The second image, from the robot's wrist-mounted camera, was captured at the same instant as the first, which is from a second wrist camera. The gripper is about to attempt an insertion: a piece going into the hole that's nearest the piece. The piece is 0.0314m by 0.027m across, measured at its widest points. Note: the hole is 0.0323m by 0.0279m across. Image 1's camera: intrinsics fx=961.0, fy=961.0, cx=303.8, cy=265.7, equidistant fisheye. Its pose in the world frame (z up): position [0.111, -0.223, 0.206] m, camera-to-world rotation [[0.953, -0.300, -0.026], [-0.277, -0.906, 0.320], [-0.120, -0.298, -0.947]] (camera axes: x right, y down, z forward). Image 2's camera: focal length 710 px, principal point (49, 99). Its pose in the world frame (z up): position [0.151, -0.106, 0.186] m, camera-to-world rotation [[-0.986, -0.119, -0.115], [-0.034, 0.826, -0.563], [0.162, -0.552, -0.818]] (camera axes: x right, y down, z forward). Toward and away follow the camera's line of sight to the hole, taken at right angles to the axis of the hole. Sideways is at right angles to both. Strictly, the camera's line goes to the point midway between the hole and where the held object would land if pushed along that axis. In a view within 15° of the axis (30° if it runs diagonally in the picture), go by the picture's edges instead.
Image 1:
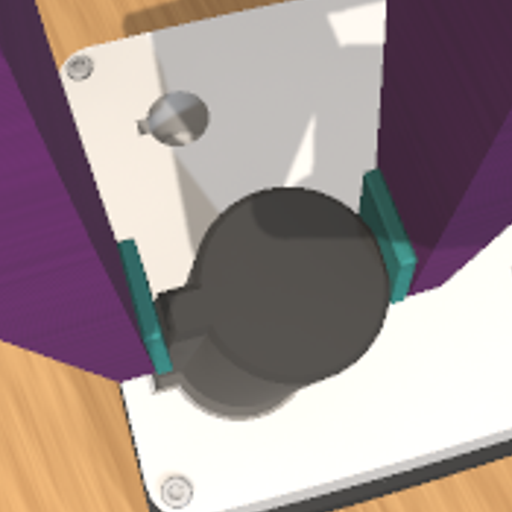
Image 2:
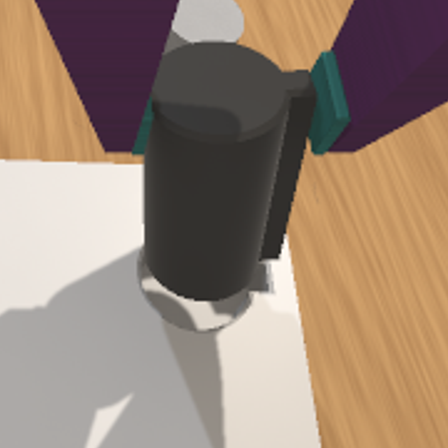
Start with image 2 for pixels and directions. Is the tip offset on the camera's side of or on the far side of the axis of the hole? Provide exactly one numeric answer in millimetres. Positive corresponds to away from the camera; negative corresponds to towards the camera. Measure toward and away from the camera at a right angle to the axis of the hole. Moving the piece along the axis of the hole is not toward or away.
0.5
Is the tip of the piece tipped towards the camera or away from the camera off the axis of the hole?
Towards
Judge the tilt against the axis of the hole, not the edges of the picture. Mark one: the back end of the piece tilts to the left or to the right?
left
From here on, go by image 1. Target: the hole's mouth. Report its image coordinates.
(238, 347)
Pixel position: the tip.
(241, 336)
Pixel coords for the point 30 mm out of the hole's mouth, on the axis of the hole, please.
(233, 302)
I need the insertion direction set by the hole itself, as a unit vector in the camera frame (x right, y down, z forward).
[-0.03, 0.34, 0.94]
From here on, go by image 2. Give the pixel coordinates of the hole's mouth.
(195, 272)
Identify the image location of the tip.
(200, 253)
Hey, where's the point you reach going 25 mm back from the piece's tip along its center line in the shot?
(206, 189)
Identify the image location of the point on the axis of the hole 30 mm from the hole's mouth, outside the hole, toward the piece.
(219, 223)
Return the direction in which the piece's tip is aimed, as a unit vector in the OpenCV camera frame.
[0.10, 0.70, 0.70]
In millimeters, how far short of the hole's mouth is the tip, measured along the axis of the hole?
10.7 mm
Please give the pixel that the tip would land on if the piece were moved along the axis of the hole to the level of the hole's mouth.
(192, 269)
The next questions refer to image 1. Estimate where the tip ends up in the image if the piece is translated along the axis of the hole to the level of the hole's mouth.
(243, 351)
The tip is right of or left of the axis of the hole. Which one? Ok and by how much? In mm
Right, 0.8 mm
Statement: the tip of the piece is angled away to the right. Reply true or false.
false
